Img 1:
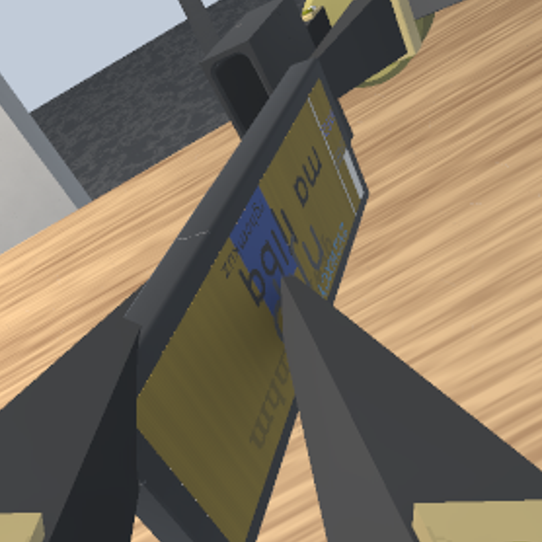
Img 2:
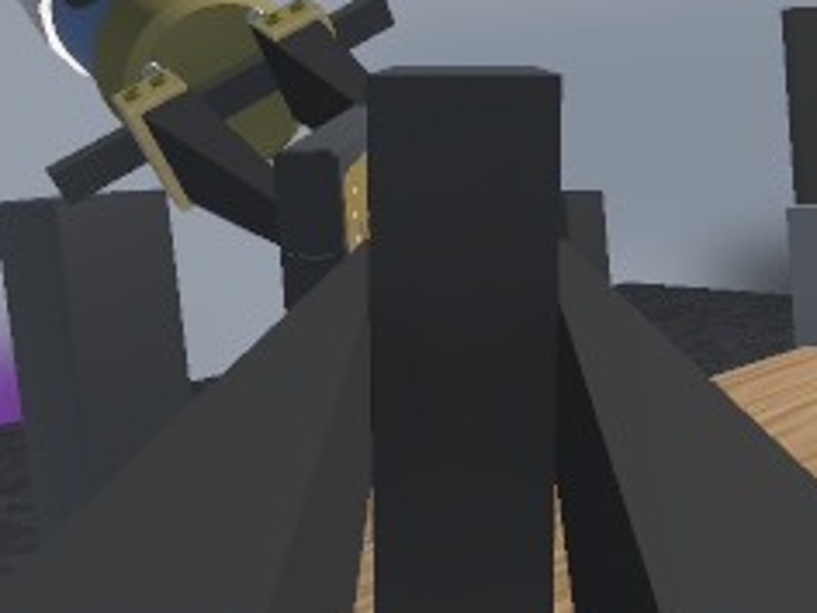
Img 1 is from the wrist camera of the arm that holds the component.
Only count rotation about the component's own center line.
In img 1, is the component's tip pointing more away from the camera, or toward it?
away
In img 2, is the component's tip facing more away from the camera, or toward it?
toward
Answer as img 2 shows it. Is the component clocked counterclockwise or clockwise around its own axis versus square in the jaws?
clockwise
